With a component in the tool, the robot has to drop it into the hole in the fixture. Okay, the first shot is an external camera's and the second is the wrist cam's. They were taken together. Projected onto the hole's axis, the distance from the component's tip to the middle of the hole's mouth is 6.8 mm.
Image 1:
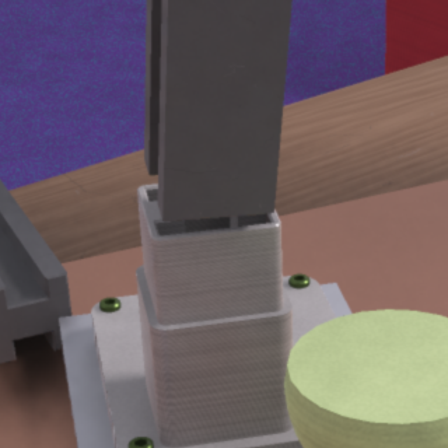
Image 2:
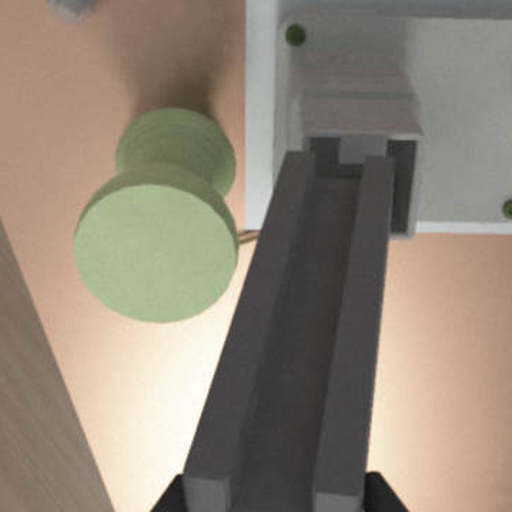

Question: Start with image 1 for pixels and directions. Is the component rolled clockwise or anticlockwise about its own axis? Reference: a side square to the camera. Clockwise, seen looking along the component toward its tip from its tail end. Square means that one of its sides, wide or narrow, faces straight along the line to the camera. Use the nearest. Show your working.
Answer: Across its tip, its midline runs from (155, 191) to (258, 184)
Square to the camera, that would run from (155, 184) to (260, 190)
So it's rolled about 13° anticlockwise
Answer: anticlockwise

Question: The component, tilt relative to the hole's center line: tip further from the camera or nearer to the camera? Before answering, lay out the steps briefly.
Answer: If it were straight, the component would be seen about 65° from end-on
It's seen about 57° from end-on
Its tail end leans 65 - 57 = 8° nearer to the camera, so its tip points further from the camera
Answer: further

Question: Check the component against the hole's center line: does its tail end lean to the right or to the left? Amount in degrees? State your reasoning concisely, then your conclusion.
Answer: Tip at (207, 187)
30 mm back along its center line: (213, 67)
If it were straight, that would be at (200, 58)
The difference has a component of 12.6 px to the right
At about 4.75 px/mm, that's 12.6 / 4.75 = 2.7 mm
Its tail end leans asin(2.7 / 30) = 5° that way, so its tip points to the left
Answer: right, 5°

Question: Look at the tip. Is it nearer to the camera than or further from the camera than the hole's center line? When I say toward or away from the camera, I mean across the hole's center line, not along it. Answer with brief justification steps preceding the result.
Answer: Image 1: tip at (207, 187), hole at (207, 204)
Image 2: tip at (339, 198), hole at (360, 188)
Let g be the gap along the axis, d the offset away from image 1's camera, and s the offset to the right in image 1
s ≈ 0.4 mm
In image 1 it looks 3.7 mm out along the axis: 0.9 g + 0.43 d = 3.7
In image 2 it looks -5.4 mm across the axis (right is positive): 0.93 d - 0.38 s = -5.4
Solving: g = 6.8 mm, d = -5.6 mm
Answer: nearer

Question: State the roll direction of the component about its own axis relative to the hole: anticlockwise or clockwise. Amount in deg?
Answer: anticlockwise, 2°
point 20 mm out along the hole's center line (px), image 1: (202, 122)
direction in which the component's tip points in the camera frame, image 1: [-0.08, 0.77, 0.63]
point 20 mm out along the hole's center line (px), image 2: (368, 228)
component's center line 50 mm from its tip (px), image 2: (312, 333)
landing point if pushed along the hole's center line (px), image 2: (337, 186)
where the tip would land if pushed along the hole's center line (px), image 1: (209, 215)

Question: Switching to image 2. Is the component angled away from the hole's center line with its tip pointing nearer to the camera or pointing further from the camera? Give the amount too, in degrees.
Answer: nearer, 2°

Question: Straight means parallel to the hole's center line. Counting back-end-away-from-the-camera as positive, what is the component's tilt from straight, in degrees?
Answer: 2 degrees
